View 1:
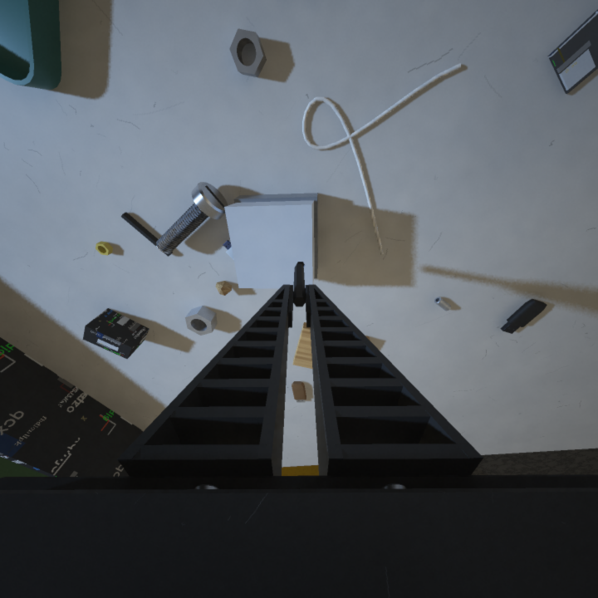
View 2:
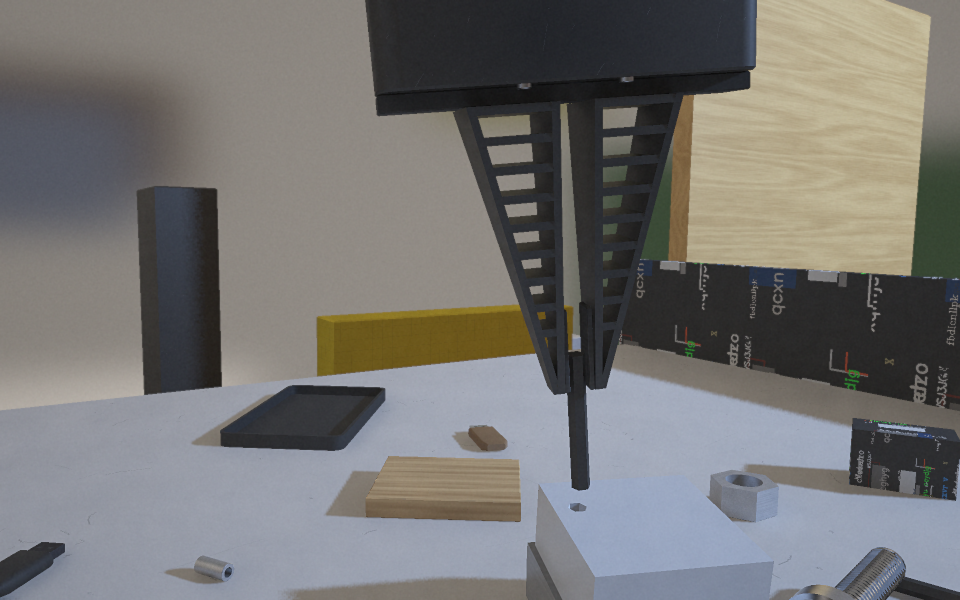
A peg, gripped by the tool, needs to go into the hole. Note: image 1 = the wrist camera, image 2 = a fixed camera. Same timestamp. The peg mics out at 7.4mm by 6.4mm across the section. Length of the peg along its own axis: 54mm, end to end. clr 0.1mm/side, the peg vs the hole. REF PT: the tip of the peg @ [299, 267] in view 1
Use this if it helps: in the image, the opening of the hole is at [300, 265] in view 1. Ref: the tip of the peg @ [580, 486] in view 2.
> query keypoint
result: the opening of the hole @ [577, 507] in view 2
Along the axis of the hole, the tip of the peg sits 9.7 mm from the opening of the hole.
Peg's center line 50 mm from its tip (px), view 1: [299, 299]
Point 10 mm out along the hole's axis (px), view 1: [299, 269]
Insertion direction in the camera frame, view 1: [0.11, -0.48, 0.87]
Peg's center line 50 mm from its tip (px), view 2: [575, 362]
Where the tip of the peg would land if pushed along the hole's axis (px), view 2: [579, 509]
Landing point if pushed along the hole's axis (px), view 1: [300, 263]
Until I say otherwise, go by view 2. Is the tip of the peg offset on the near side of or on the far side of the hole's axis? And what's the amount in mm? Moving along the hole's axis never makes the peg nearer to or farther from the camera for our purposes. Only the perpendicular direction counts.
Near side, 1.6 mm
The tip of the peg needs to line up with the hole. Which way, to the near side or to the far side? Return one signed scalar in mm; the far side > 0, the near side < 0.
+1.6
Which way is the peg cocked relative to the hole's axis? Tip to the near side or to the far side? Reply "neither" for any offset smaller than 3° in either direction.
neither
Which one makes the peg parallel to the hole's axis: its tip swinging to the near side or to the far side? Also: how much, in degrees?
Near side, 2°
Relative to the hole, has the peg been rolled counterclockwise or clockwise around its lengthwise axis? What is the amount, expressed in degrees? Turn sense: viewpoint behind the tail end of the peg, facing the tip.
Clockwise, 2°
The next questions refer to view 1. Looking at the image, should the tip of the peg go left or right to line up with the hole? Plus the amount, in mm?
Right, 0.6 mm
